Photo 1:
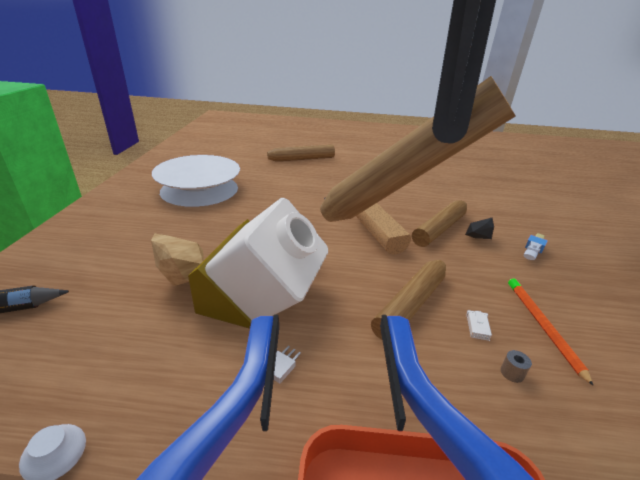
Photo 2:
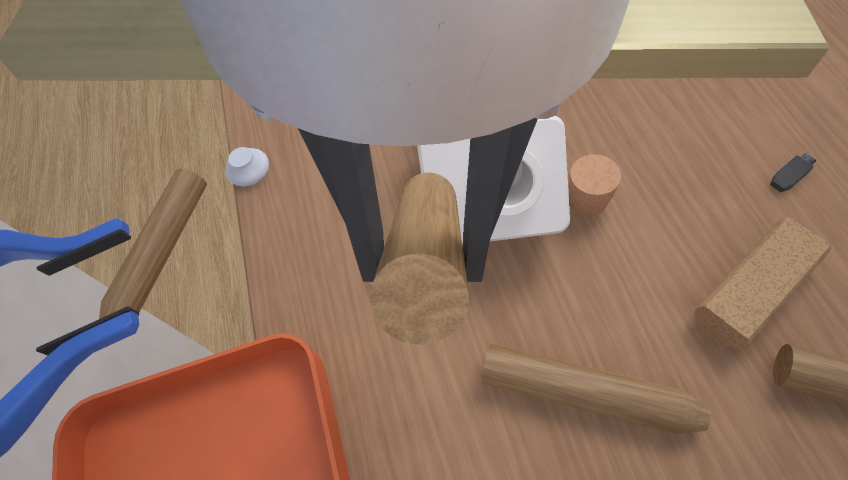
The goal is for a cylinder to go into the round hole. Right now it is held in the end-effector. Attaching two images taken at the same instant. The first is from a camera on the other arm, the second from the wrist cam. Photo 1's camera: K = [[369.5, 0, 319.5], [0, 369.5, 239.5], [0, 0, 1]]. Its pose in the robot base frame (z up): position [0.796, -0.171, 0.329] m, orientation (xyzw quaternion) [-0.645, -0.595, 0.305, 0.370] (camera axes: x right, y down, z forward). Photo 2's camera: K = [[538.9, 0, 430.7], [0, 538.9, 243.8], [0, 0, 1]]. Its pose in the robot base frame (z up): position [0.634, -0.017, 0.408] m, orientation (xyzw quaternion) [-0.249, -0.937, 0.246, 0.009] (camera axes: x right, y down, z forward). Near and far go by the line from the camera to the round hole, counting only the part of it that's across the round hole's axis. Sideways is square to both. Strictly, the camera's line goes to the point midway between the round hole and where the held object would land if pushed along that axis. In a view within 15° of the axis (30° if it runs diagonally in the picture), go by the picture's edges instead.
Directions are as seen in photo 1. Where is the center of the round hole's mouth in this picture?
(302, 232)
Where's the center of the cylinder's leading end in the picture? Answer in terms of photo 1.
(326, 213)
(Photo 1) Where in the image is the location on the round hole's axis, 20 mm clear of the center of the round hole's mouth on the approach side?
(320, 220)
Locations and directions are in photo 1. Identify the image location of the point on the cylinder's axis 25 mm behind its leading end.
(357, 193)
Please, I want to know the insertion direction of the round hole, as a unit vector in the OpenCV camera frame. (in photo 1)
[-0.72, 0.44, 0.54]
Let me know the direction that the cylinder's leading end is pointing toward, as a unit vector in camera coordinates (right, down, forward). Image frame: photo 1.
[-0.72, 0.44, 0.54]
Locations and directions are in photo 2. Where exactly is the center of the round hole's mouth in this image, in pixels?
(508, 182)
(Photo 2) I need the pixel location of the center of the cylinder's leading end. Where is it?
(429, 192)
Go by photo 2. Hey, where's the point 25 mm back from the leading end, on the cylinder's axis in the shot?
(428, 206)
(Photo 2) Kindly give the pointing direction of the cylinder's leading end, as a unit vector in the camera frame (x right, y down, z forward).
[0.02, -0.30, 0.95]
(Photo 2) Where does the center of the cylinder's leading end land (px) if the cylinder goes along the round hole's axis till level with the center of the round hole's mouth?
(431, 171)
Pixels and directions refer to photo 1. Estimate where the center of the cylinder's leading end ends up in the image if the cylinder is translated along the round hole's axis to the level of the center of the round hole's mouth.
(274, 248)
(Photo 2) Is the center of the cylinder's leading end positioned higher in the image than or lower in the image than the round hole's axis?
higher
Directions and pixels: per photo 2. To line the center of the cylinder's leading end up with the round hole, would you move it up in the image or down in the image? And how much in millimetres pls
5 mm down
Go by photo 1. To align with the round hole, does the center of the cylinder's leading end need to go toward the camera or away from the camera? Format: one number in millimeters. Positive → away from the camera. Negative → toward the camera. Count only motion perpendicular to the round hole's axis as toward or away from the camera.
40
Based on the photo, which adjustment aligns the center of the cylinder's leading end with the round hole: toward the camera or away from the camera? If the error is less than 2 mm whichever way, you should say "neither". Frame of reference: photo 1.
away
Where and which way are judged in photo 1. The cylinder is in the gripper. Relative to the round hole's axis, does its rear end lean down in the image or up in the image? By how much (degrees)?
0°
